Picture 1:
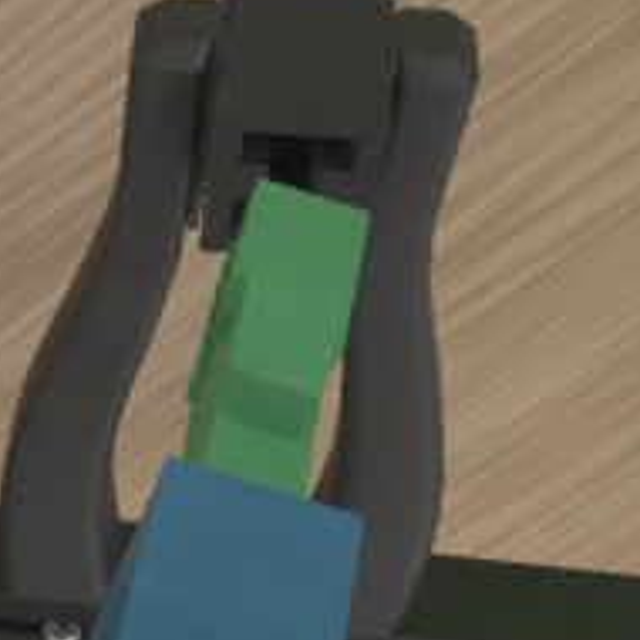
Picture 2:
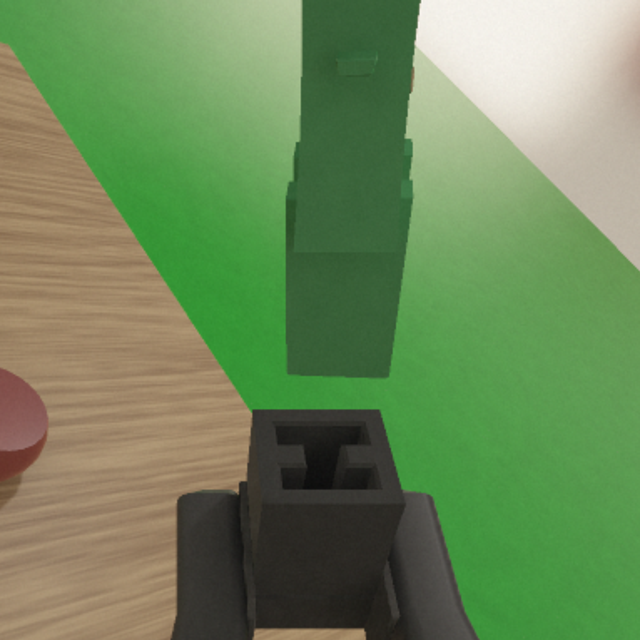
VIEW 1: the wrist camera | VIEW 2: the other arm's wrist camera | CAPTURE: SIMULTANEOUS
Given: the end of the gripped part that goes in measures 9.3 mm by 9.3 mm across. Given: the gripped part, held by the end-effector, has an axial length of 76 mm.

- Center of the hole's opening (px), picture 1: (290, 188)
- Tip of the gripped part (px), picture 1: (293, 239)
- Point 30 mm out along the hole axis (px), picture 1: (282, 401)
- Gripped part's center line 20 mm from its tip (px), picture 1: (256, 396)
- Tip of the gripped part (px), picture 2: (339, 346)
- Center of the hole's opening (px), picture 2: (324, 453)
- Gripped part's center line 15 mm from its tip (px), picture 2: (348, 199)
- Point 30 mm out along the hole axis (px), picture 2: (380, 170)
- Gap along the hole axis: 11.9 mm
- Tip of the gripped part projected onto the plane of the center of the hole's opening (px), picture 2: (322, 437)
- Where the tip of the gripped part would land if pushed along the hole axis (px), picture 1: (296, 161)
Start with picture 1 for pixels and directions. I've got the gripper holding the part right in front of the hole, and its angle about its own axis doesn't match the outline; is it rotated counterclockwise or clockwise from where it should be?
It's rotated 11° clockwise from where it should be.
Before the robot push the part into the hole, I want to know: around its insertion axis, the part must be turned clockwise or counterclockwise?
Counterclockwise
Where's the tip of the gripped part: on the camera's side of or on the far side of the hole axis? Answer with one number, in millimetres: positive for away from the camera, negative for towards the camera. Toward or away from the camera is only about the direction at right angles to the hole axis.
-2.5
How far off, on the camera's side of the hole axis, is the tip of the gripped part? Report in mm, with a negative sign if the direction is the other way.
+2.5
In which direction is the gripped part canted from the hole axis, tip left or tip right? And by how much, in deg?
7° right
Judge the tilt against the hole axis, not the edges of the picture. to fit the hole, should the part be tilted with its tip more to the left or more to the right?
left
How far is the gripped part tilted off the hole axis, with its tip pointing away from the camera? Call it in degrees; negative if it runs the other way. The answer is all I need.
-2
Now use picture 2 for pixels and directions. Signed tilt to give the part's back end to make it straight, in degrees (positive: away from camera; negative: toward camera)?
+4°
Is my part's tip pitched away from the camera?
Yes.
